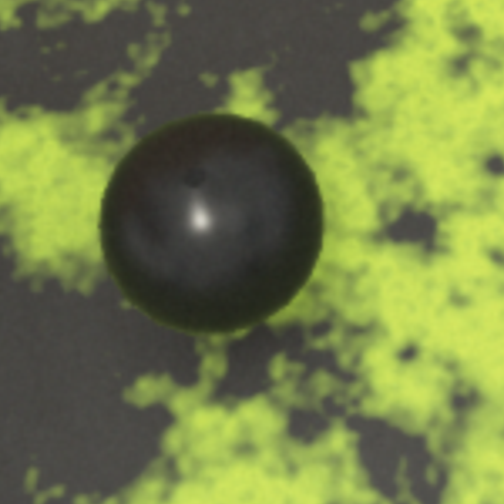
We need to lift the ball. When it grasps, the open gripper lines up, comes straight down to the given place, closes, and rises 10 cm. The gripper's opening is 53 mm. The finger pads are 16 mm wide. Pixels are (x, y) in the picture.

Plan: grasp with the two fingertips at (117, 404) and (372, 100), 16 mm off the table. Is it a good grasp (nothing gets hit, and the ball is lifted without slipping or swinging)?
Yes
